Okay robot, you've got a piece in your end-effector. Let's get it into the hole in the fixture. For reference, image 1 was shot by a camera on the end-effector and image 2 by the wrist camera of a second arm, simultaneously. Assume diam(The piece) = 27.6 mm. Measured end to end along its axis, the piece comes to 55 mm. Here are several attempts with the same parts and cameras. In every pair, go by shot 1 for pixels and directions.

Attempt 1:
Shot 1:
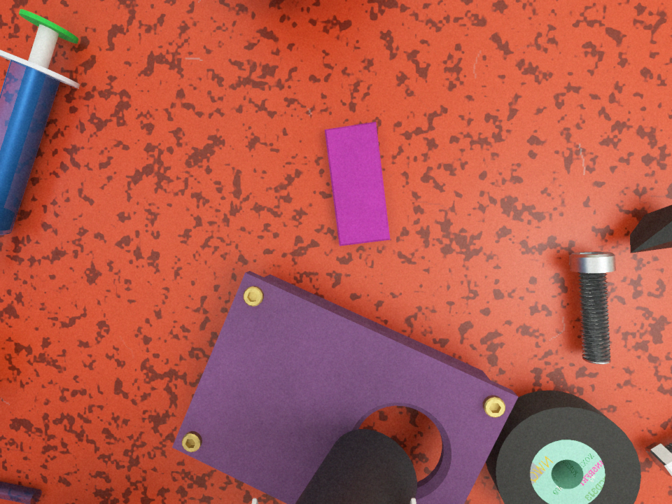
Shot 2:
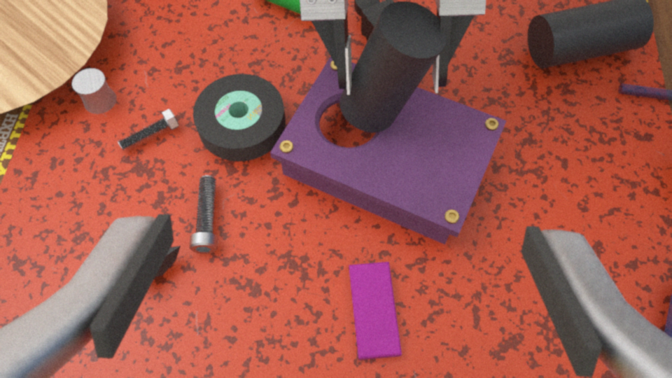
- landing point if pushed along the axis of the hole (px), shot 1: x=370, y=465
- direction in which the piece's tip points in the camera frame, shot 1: [0.35, -0.04, 0.93]

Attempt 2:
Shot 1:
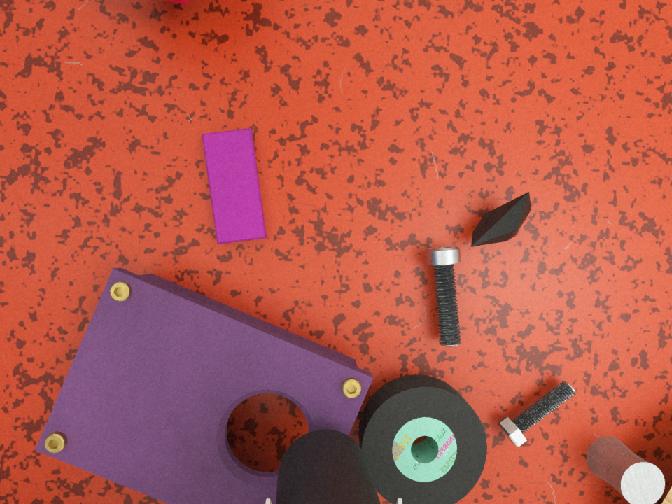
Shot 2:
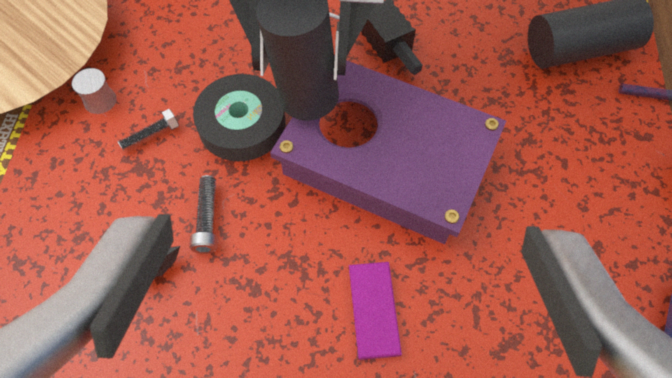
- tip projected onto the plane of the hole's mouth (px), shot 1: x=323, y=458
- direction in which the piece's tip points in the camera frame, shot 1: [-0.11, -0.01, 0.99]

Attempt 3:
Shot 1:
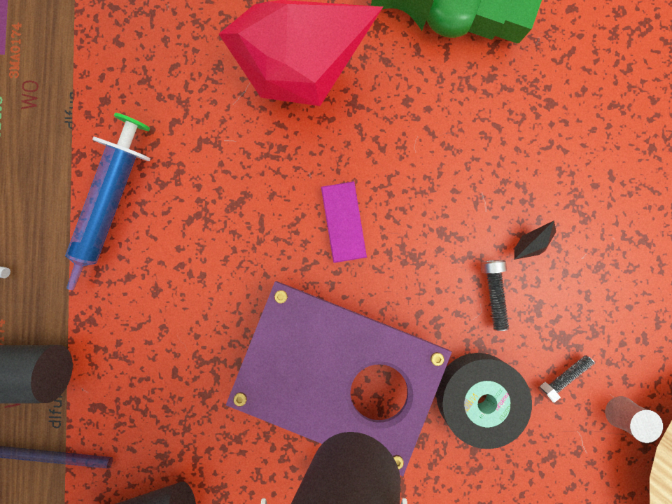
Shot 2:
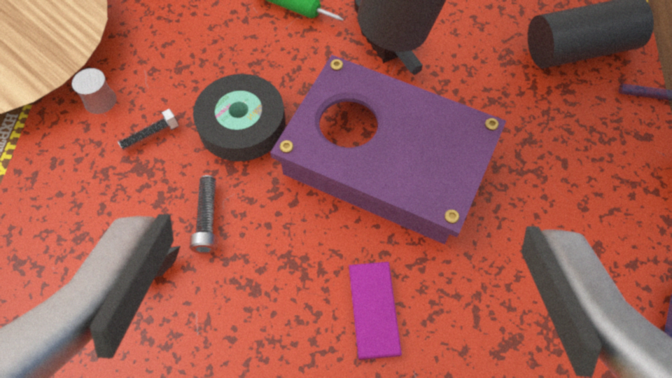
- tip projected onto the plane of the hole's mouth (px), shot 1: x=347, y=396
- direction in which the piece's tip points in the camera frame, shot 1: [0.21, 0.02, 0.98]

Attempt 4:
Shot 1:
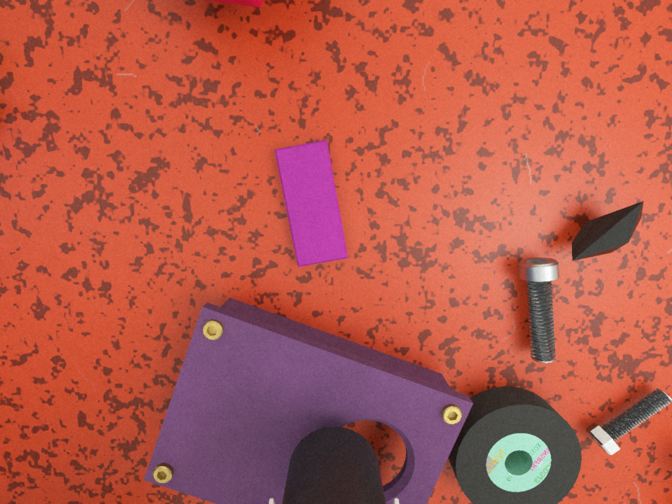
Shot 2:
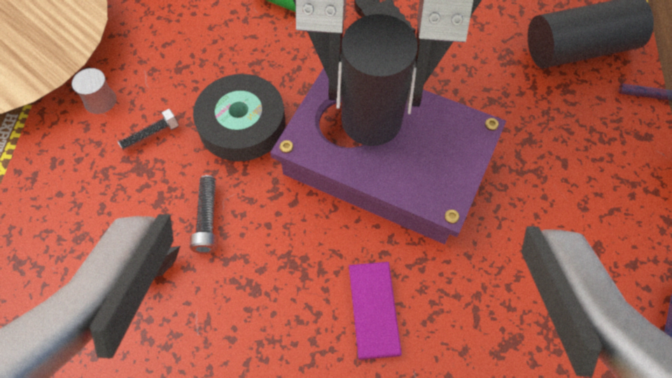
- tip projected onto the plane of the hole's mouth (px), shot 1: x=333, y=452
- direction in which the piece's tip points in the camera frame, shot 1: [0.00, -0.06, 1.00]

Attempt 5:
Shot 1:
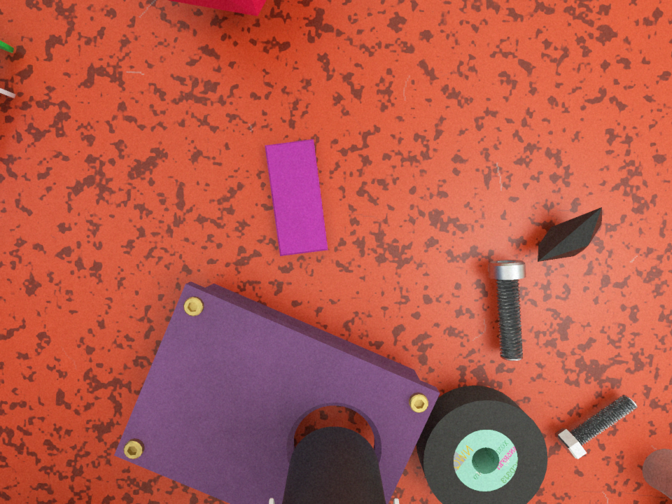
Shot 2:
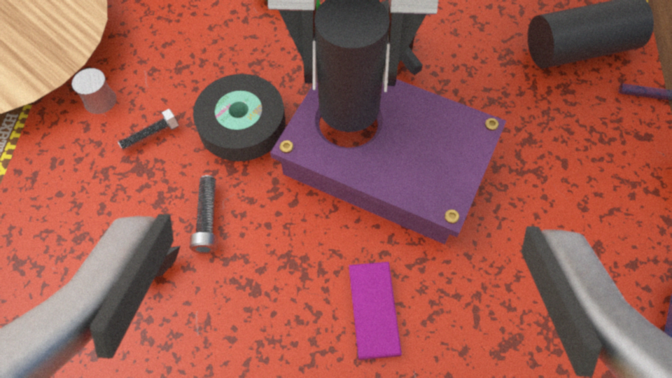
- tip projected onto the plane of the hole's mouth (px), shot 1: x=334, y=448
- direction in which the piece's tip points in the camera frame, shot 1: [0.00, -0.06, 1.00]
